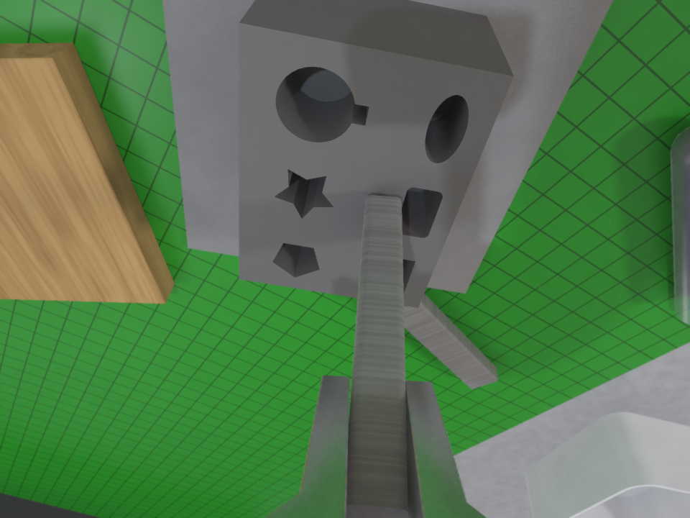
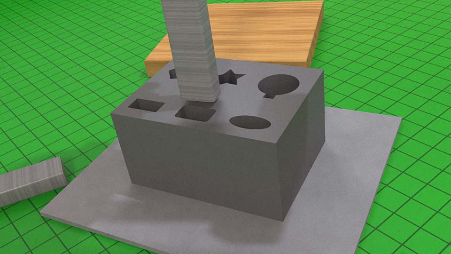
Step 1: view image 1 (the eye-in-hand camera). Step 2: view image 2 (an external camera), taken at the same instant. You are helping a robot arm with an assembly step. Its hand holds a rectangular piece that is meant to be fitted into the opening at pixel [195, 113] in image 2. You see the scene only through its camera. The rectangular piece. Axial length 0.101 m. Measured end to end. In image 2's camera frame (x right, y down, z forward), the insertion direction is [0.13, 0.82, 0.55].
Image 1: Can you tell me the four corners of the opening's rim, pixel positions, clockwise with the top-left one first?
[408, 186], [444, 192], [427, 238], [393, 233]
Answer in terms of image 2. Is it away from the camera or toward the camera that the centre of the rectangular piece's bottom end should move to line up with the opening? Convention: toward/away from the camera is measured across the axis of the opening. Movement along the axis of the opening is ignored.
toward
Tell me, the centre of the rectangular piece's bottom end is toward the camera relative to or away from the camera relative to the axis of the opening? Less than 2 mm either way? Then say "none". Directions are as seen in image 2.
away
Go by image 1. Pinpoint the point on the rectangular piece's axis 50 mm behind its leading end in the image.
[377, 329]
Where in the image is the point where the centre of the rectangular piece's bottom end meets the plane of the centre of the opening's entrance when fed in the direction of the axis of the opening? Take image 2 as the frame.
[201, 100]
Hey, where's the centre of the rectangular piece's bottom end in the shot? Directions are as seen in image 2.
[200, 95]
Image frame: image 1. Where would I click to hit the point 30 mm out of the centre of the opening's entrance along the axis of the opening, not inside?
[421, 271]
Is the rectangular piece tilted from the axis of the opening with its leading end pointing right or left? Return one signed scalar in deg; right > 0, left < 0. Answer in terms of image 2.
0
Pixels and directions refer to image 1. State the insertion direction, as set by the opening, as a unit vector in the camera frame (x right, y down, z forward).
[0.07, -0.69, 0.72]
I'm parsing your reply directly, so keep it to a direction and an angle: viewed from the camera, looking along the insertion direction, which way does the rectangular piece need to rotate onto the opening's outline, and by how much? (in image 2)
clockwise 6°
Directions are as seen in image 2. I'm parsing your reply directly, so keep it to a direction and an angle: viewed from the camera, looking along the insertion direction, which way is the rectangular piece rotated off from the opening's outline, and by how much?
counterclockwise 6°
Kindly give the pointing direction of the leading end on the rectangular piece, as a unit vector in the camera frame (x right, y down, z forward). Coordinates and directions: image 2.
[0.13, 0.82, 0.55]
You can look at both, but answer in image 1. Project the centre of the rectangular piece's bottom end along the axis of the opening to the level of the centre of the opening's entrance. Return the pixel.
[381, 213]
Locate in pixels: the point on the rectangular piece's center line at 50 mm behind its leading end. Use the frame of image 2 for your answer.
[186, 14]
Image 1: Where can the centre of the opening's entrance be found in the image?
[418, 213]
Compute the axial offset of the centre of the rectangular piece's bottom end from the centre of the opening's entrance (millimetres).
4 mm
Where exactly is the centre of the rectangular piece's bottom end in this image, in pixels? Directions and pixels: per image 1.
[381, 220]
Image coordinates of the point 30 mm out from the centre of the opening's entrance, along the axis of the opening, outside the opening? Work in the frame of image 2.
[186, 66]
